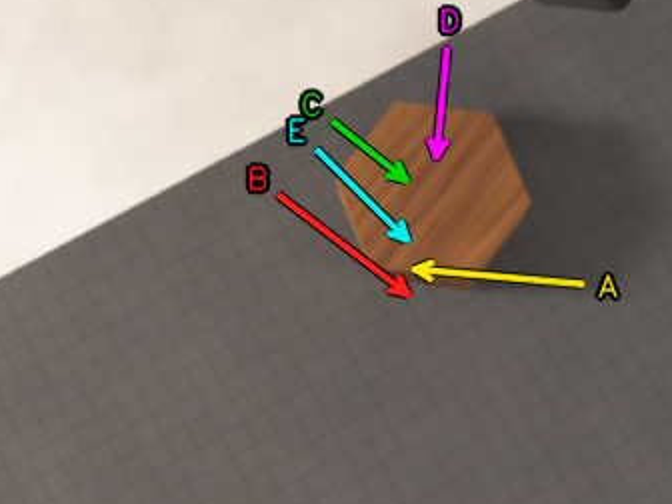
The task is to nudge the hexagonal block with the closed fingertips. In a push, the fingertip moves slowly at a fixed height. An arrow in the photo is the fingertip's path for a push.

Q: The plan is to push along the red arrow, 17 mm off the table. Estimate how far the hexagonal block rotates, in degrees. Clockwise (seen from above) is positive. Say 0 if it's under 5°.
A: -24
